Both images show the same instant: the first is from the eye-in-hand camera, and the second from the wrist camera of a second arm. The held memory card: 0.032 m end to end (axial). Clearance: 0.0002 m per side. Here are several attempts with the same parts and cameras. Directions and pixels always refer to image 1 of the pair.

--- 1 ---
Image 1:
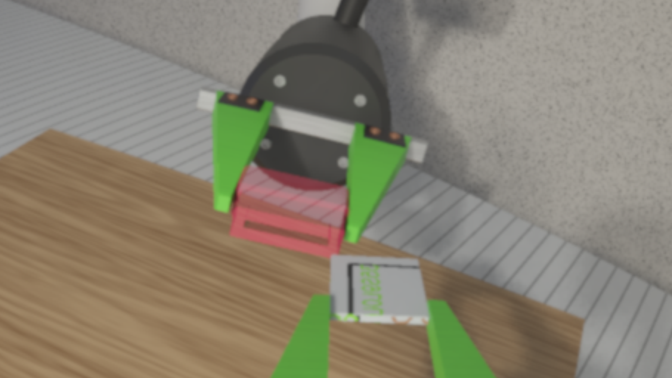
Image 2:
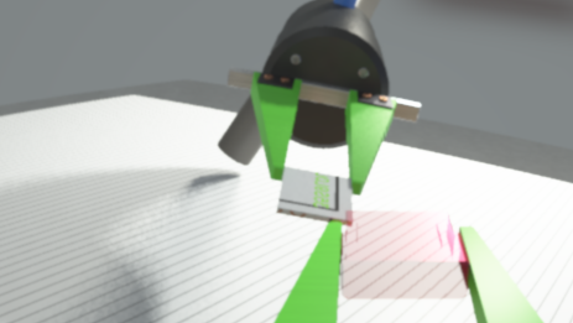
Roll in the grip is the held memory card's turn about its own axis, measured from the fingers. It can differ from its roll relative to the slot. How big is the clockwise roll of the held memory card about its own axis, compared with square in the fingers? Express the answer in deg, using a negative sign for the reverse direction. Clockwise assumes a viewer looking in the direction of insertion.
0.0

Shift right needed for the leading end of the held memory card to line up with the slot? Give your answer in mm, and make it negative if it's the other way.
-25

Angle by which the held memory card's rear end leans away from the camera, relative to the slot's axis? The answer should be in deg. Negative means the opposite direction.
0.0

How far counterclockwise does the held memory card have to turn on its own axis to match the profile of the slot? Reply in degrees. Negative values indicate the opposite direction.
-11.0

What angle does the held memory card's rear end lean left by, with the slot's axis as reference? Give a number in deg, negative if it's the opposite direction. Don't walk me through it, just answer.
0.0
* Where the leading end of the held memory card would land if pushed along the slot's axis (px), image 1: (373, 253)

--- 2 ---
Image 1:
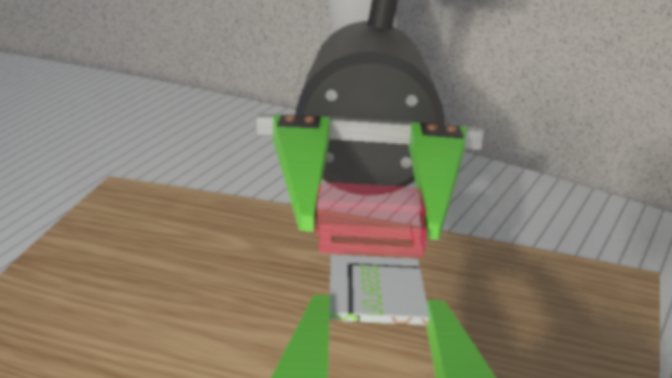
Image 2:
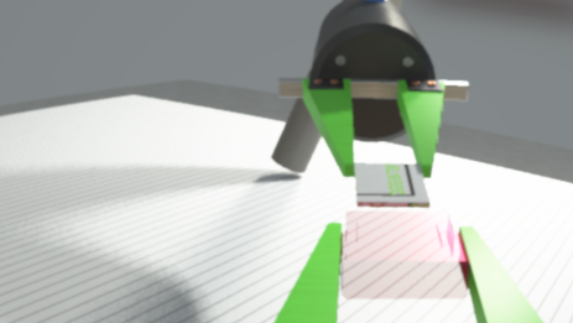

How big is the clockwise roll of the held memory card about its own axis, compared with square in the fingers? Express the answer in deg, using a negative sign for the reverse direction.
0.0

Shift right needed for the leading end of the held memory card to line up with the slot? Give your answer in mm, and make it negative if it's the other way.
0

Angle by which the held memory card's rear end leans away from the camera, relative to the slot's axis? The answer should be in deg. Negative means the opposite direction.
-0.2

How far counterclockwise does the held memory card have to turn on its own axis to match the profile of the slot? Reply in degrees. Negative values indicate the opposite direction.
0.0

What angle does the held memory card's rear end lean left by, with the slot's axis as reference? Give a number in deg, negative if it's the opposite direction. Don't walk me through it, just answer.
0.0
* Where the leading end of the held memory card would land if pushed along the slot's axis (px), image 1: (372, 241)
